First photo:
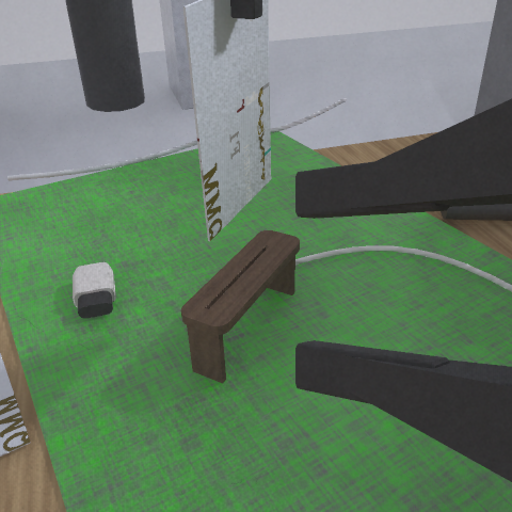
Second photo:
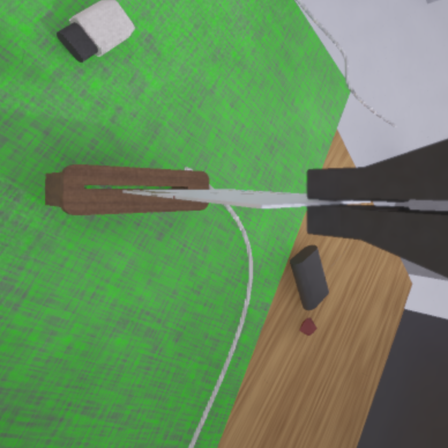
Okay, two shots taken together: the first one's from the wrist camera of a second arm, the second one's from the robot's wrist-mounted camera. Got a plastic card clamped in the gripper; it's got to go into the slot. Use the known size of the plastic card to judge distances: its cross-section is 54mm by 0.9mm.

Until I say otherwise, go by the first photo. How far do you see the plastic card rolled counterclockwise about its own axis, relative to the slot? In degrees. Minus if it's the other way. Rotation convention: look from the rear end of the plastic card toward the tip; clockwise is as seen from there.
1
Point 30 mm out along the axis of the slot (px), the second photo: (173, 187)
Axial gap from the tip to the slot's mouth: 33.6 mm
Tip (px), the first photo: (242, 208)
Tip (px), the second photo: (183, 190)

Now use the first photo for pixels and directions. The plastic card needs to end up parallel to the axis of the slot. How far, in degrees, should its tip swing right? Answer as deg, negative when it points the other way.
-1
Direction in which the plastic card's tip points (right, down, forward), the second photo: [-0.69, -0.03, 0.72]
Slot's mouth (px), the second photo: (142, 187)
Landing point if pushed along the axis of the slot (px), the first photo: (245, 272)
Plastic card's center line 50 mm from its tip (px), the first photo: (235, 94)
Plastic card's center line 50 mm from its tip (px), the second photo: (253, 196)
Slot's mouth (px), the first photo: (239, 274)

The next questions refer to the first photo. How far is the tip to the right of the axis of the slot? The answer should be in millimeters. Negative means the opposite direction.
2.7

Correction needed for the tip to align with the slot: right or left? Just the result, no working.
Left
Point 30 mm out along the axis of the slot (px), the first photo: (236, 217)

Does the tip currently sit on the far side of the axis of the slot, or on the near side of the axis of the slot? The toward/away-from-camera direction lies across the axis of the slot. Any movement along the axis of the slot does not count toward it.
Far side

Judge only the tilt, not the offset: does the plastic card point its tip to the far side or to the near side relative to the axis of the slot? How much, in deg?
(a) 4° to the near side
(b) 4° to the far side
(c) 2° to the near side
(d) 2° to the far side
b

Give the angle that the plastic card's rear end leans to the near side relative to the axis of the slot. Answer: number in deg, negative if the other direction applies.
4
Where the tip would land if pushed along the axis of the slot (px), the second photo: (147, 190)
